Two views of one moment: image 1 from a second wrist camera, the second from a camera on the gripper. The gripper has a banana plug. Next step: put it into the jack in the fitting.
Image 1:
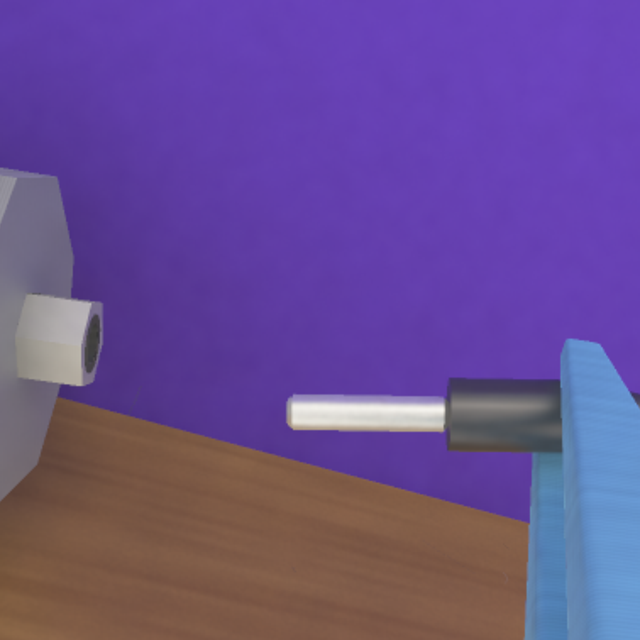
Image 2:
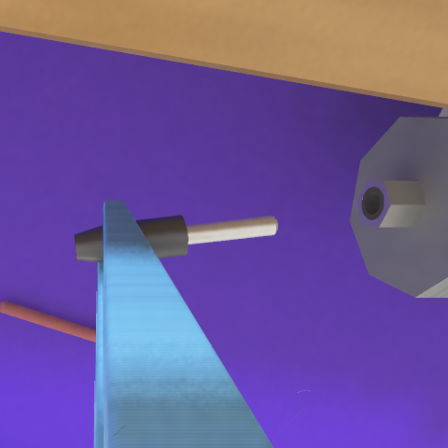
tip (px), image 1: x=287, y=411
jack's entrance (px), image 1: x=92, y=343
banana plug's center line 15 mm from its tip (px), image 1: x=421, y=414
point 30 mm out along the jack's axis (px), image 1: x=349, y=381
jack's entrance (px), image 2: x=372, y=203
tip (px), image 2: x=275, y=224
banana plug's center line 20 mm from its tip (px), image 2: x=172, y=236
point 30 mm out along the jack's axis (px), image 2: x=229, y=203
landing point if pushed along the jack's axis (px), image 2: x=393, y=224
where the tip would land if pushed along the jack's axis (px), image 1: x=74, y=381
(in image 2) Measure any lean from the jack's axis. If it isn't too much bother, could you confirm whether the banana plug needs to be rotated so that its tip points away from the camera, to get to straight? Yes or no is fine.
Yes
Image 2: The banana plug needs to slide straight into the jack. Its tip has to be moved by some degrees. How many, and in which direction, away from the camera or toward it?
5.2 degrees, away from the camera.
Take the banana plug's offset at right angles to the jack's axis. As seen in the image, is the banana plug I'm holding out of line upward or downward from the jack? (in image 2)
downward
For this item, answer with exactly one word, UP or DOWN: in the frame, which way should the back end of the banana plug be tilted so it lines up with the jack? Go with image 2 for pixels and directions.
UP
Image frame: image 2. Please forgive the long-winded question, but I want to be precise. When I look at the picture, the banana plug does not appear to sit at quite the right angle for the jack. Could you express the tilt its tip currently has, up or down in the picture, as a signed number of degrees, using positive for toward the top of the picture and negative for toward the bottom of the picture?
+6.8°
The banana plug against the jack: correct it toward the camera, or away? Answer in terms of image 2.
away
